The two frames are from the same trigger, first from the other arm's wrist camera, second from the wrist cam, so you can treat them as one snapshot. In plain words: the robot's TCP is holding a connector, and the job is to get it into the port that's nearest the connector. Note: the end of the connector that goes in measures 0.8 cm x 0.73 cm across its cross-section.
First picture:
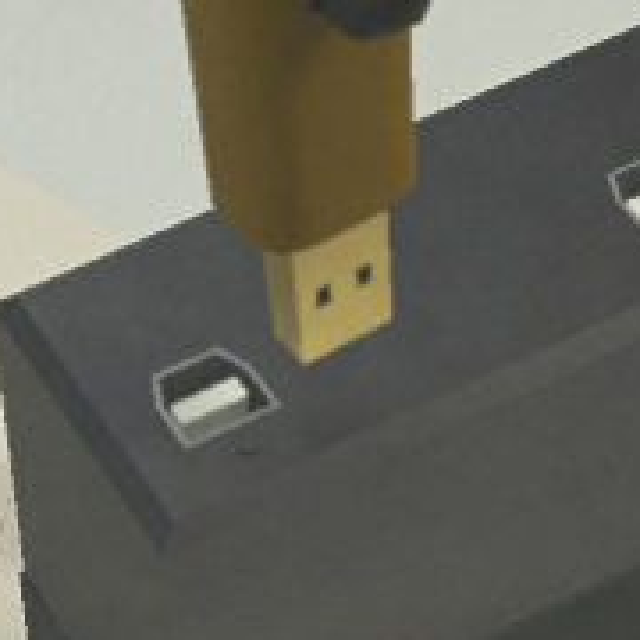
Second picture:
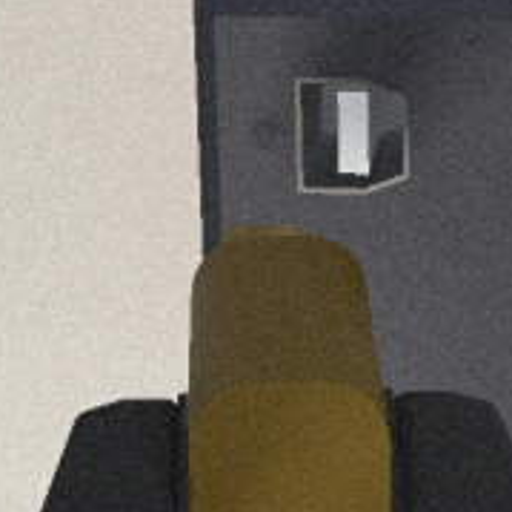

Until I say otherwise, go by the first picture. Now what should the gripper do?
Swing the connector's back end 9° to the right and 5° toward the viewer, pivoting on its tip. Move the connector 9.0 mm to the left. Then guide it straight in.
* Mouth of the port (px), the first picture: (209, 394)
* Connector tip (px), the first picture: (324, 320)
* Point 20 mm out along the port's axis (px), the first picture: (214, 208)
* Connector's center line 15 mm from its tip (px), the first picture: (308, 156)
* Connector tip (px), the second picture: (275, 275)
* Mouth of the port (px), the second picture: (352, 136)
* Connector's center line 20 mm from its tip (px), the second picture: (282, 371)
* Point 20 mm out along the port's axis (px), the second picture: (318, 238)
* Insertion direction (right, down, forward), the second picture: [0.15, -0.37, 0.92]
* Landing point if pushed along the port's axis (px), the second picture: (291, 230)
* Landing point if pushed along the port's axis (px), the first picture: (315, 395)
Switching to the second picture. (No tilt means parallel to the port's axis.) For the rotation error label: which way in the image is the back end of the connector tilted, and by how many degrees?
Right, 7°
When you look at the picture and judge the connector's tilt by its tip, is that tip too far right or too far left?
The tip is too far left.
